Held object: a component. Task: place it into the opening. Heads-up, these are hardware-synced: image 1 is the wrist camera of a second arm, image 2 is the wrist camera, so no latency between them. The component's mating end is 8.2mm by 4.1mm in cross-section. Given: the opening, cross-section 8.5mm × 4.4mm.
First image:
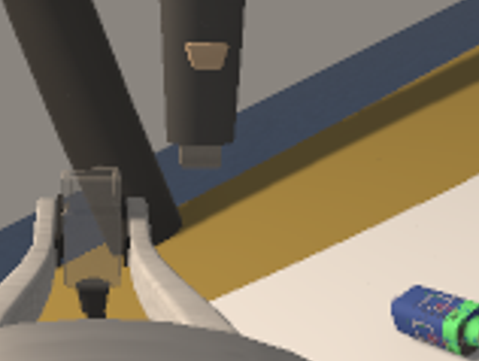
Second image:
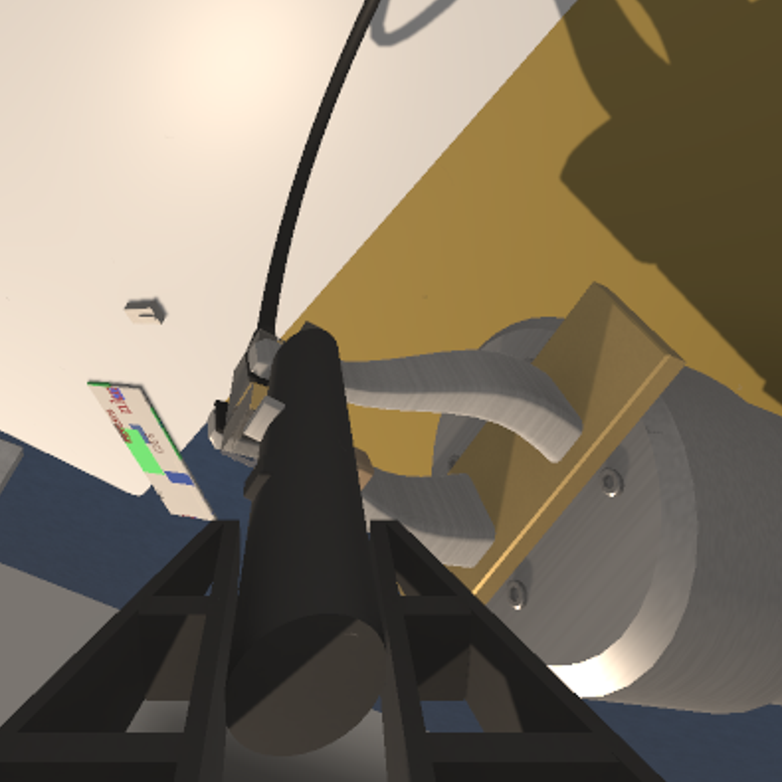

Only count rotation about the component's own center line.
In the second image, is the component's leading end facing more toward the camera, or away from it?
Away
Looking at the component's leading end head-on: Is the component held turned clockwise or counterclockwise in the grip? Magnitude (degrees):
Counterclockwise, 30°
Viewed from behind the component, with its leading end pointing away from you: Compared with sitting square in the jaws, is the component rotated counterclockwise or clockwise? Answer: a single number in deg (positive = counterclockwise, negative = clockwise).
-30
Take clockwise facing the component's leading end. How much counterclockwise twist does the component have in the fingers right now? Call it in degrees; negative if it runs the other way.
+30
